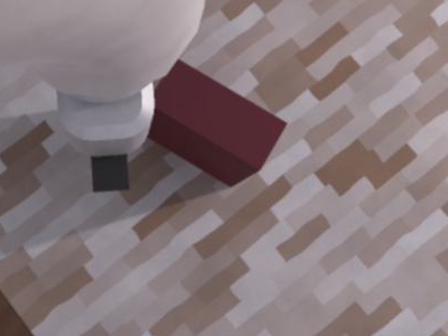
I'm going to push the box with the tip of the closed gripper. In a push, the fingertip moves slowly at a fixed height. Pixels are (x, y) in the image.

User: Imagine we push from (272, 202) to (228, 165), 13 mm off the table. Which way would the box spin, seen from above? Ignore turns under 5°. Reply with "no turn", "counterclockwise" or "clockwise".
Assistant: no turn
